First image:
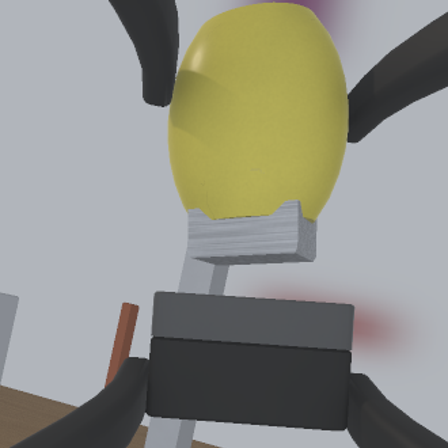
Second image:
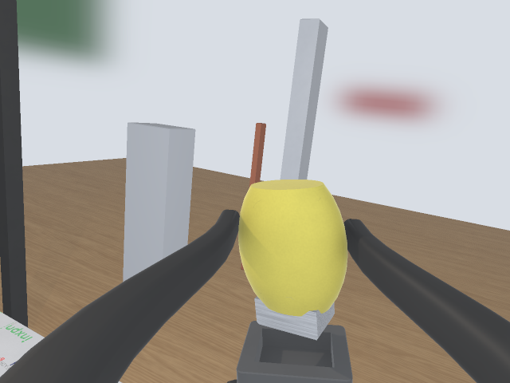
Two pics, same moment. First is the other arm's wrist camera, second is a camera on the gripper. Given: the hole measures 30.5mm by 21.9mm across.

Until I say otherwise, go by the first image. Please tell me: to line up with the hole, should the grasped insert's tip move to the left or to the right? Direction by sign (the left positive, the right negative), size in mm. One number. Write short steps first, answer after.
Tip at (253, 259), hole at (248, 302)
Gap along the axis ≈ 10.4 mm
Pushed straight in, it lands at (250, 302)
Its miss has a component of 1.2 px to the right
Scale that way ≈ 4.17 px/mm
Offset = 1.2 / 4.17 = 0.3 mm
Answer: 0.3
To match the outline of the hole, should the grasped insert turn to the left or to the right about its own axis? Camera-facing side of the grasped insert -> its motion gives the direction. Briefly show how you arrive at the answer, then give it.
Across its tip, its midline runs from (205, 262) to (304, 257)
Matched to the hole, that would run from (200, 259) to (305, 260)
So it's rolled about 23° to the left
Answer: Right
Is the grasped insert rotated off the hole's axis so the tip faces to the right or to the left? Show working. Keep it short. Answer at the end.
Tip at (253, 259)
50 mm back along its center line: (255, 56)
If it were straight, that would be at (266, 57)
The difference has a component of 11.8 px to the left
At about 4.1 px/mm, that's 11.8 / 4.1 = 2.9 mm
Its back end leans asin(2.9 / 50) = 3° that way, so its tip points to the right
Answer: Right
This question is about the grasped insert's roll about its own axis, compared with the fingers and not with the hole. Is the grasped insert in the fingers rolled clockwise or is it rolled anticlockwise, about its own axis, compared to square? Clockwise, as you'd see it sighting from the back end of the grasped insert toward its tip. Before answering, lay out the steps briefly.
Across its tip, its midline runs from (205, 262) to (304, 257)
Square in the fingers, that would run from (201, 258) to (304, 260)
So it's rolled about 29° clockwise
Answer: Clockwise
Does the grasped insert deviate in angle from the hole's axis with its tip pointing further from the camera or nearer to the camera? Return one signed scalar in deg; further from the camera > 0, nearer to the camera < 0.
0
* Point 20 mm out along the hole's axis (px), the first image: (254, 219)
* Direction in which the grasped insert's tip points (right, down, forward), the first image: [-0.01, 1.00, -0.02]
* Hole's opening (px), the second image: (295, 346)
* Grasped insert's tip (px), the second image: (296, 320)
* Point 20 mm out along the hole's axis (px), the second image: (294, 301)
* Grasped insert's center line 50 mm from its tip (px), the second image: (287, 202)
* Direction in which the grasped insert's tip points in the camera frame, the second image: [0.09, 0.98, 0.18]
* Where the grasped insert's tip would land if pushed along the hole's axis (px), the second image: (296, 343)
